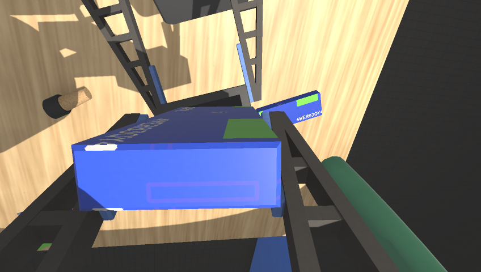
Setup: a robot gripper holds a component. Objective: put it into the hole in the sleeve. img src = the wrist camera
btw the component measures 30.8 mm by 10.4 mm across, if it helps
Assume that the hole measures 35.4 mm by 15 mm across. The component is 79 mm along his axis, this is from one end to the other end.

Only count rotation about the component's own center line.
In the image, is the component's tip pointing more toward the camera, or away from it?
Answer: Away
